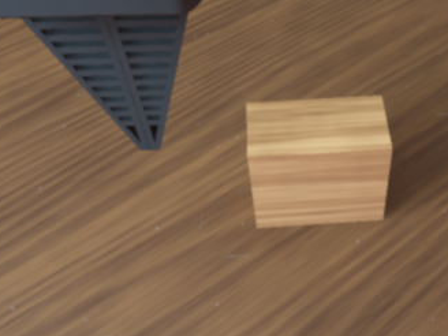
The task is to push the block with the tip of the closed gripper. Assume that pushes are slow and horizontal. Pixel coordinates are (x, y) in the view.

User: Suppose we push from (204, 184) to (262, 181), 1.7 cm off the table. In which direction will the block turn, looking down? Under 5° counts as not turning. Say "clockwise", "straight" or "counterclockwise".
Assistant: straight

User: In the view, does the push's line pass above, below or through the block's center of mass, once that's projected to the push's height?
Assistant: Through it

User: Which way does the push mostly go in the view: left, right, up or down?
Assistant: right
